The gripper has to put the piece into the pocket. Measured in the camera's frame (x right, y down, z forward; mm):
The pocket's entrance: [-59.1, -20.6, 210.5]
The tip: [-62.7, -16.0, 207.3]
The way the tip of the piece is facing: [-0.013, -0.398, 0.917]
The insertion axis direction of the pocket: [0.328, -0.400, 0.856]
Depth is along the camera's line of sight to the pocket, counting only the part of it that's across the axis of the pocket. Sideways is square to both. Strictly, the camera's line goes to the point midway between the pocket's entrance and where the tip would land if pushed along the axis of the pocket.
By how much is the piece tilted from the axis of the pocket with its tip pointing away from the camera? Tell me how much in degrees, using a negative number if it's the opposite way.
18
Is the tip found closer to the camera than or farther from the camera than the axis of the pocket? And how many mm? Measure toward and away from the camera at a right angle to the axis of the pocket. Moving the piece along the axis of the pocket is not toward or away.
3 mm farther
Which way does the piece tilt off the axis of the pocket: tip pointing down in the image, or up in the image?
Up
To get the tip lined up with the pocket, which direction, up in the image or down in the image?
Up
